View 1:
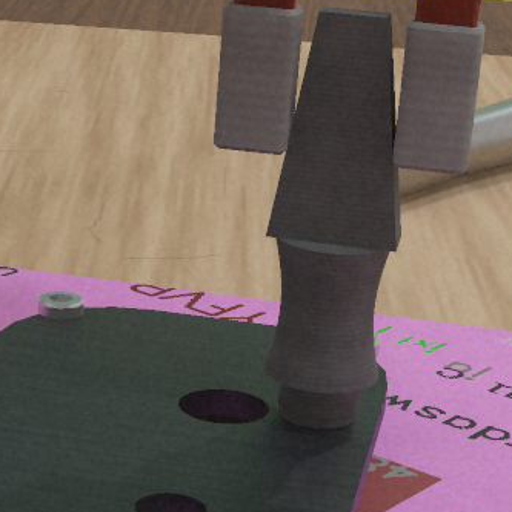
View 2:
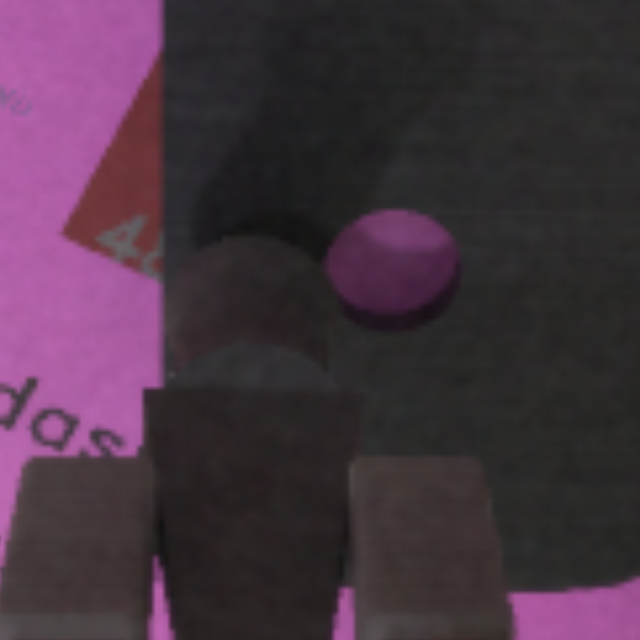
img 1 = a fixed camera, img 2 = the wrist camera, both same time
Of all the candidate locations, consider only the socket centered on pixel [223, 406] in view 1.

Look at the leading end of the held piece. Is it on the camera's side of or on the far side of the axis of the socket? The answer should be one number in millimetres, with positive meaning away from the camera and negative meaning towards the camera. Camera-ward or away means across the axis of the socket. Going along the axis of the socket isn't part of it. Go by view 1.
-0.2
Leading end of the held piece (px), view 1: (317, 413)
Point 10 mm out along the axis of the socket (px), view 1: (229, 329)
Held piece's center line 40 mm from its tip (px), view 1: (348, 87)
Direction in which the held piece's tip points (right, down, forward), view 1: [-0.07, 0.93, 0.37]
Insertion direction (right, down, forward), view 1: [-0.07, 0.93, 0.37]
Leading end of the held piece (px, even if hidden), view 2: (251, 284)
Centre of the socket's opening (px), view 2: (392, 272)
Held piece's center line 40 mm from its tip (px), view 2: (253, 586)
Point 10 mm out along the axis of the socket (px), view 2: (402, 331)
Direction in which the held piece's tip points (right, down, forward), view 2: [0.00, -0.41, 0.91]
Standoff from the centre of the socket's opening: 0.2 mm
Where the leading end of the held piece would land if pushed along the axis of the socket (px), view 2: (251, 283)
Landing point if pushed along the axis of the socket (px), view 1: (317, 414)
